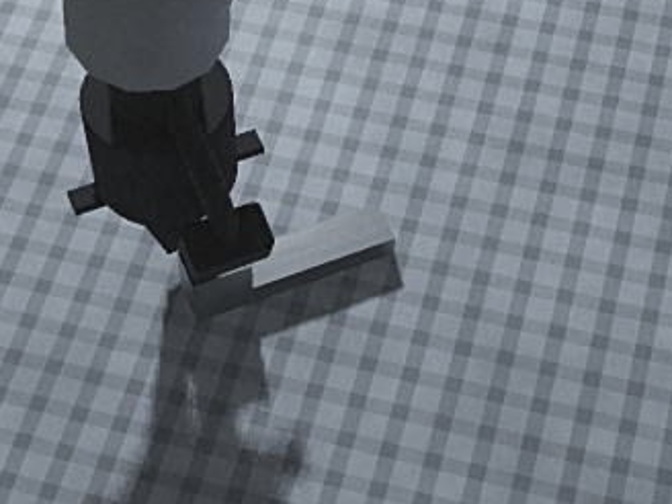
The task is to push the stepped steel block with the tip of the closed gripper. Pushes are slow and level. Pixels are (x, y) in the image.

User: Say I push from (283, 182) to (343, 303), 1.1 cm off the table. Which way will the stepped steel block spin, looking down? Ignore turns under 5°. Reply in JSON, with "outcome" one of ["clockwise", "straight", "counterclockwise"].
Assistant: {"outcome": "clockwise"}
